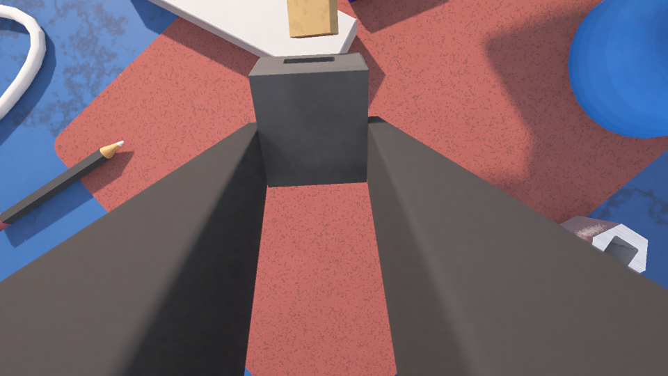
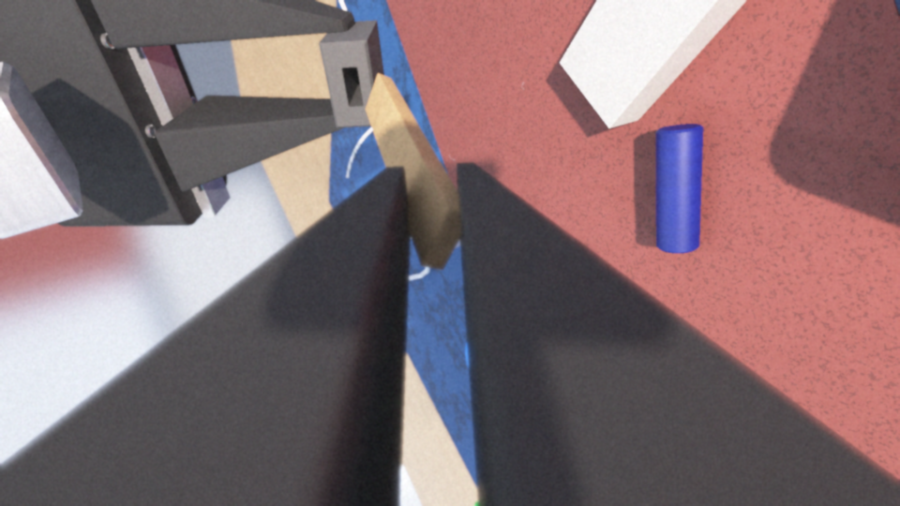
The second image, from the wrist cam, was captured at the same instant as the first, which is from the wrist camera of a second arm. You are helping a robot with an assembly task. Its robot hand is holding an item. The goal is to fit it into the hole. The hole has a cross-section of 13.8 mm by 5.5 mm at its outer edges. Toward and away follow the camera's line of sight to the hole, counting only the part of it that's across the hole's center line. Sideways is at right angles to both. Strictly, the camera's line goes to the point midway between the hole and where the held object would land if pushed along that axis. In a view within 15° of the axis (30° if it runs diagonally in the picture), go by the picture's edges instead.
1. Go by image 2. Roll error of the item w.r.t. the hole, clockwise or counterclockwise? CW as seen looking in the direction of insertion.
Clockwise
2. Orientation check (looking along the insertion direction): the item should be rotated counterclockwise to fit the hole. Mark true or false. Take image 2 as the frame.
True
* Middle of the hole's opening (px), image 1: (309, 60)
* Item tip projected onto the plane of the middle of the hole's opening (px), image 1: (315, 52)
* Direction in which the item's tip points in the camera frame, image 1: [0.05, 0.94, 0.34]
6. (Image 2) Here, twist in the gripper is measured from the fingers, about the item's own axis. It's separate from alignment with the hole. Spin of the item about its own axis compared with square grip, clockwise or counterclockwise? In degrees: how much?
28° clockwise
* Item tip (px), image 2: (378, 94)
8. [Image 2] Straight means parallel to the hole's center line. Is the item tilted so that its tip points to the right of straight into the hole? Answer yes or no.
no
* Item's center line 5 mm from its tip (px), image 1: (312, 16)
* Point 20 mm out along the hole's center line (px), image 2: (343, 107)
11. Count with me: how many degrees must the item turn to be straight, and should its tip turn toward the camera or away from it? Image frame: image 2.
7 degrees, toward the camera.
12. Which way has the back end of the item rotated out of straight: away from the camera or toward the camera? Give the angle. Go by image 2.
Toward the camera, 7°
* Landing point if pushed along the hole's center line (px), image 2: (379, 90)
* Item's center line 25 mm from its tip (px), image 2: (389, 118)
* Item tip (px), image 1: (314, 36)
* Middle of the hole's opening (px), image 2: (352, 87)
